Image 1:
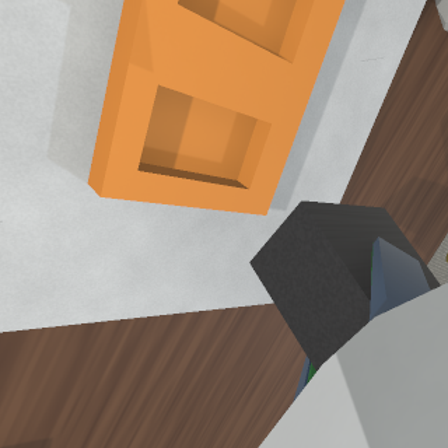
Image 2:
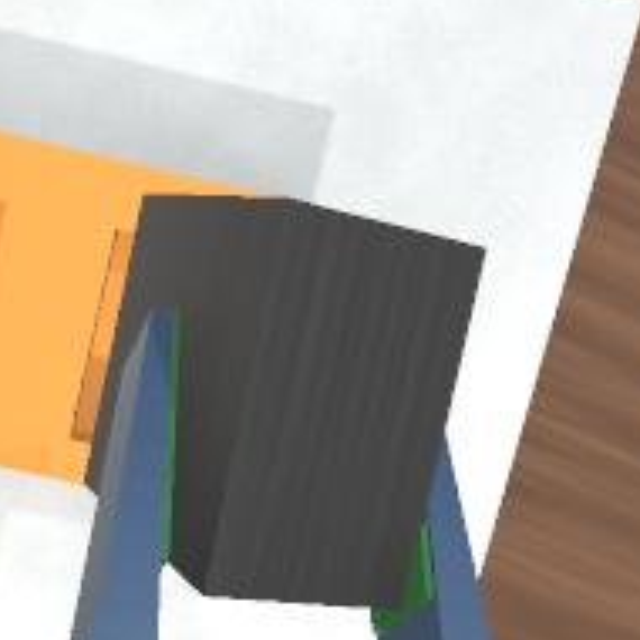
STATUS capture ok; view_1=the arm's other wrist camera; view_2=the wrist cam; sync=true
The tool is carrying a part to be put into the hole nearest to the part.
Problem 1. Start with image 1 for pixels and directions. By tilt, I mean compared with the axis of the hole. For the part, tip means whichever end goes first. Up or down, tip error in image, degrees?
Up 19°
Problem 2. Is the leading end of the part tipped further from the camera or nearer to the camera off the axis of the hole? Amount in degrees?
Nearer, 12°
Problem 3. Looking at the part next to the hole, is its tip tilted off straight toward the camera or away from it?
Its tip is tilted off toward the camera.
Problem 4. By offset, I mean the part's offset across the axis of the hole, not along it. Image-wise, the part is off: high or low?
Low
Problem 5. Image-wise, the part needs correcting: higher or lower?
Higher
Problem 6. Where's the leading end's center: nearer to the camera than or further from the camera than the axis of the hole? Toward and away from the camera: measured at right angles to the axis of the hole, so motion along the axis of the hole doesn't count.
Further
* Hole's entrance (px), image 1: [210, 145]
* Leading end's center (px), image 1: [322, 232]
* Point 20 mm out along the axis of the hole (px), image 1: [245, 170]
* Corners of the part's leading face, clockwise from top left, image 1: [301, 200], [384, 207], [337, 254], [249, 262]
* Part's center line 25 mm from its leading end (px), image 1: [368, 299]
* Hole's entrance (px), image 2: [157, 350]
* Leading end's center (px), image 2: [193, 353]
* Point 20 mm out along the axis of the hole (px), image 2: [153, 368]
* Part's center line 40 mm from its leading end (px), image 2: [333, 409]
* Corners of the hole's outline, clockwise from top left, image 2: [115, 228], [248, 259], [197, 468], [68, 439]
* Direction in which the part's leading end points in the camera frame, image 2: [-0.38, -0.14, 0.91]
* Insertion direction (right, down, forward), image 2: [0.00, -0.15, 0.99]
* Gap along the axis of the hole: 50.2 mm
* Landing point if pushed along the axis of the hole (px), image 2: [193, 310]
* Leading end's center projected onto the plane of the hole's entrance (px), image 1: [229, 164]
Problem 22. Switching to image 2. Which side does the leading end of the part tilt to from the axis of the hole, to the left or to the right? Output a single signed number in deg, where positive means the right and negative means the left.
-22
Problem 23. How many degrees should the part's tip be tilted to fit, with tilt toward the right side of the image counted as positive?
22°
